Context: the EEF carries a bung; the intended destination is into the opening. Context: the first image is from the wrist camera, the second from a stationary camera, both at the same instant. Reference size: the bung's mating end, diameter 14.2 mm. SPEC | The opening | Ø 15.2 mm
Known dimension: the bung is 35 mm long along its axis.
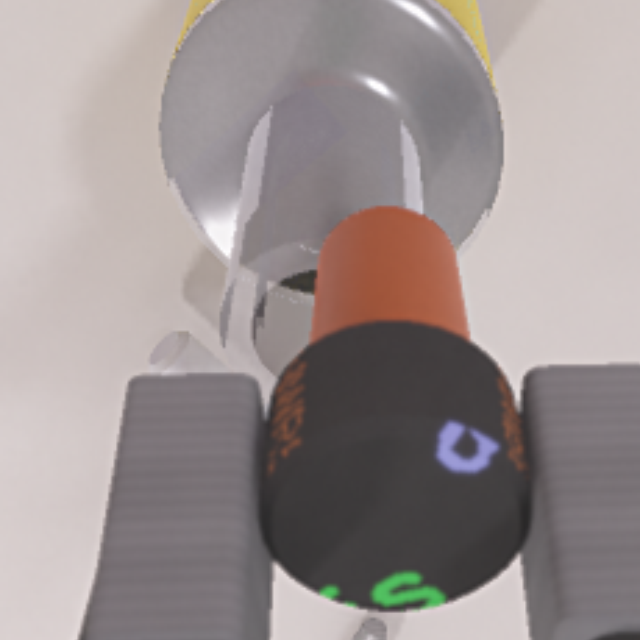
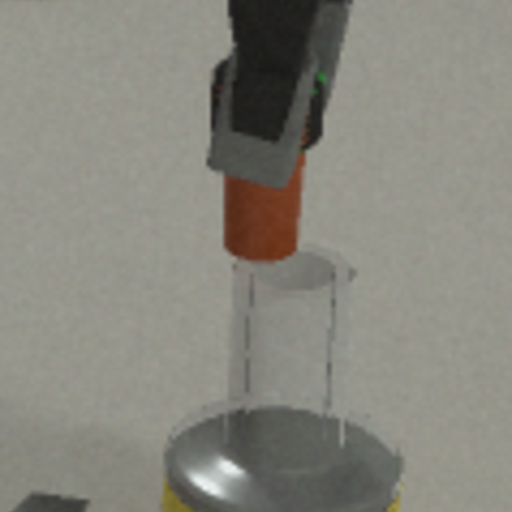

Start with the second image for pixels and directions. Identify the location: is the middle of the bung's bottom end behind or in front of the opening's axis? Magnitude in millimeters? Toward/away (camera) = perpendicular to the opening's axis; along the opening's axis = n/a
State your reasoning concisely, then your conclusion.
The second image: tip at (260, 244), opening at (293, 270)
The first image: tip at (388, 272), opening at (327, 337)
Let g be the gap along the axis, d the offset away from the second image's camera, and s the offset to the right in the second image
s ≈ -6.2 mm
In the second image it looks 4.2 mm out along the axis: 0.88 g + 0.47 d = 4.2
In the first image it looks 5.5 mm across the axis (right is positive): 0.95 d + 0.3 s = 5.5
Solving: g = 0.6 mm, d = 7.7 mm
Answer: behind, 7.7 mm
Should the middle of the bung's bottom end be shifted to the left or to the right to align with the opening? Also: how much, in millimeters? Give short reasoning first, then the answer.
Tip at (260, 244), opening at (293, 270)
Gap along the axis ≈ 0.6 mm
Pushed straight in, it lands at (260, 247)
Its miss has a component of 34.6 px to the left
Scale that way ≈ 5.61 px/mm
Offset = 34.6 / 5.61 = 6.2 mm
Answer: right, 6.2 mm
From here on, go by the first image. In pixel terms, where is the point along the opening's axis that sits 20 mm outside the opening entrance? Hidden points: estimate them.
(322, 470)
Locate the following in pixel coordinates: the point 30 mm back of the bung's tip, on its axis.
(395, 488)
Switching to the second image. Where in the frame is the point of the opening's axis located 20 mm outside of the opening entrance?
(299, 169)
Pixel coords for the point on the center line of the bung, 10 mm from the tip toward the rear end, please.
(262, 195)
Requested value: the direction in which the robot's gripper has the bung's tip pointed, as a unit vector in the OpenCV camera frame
[-0.03, 0.93, 0.37]
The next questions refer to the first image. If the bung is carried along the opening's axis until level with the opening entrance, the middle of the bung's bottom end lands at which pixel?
(388, 268)
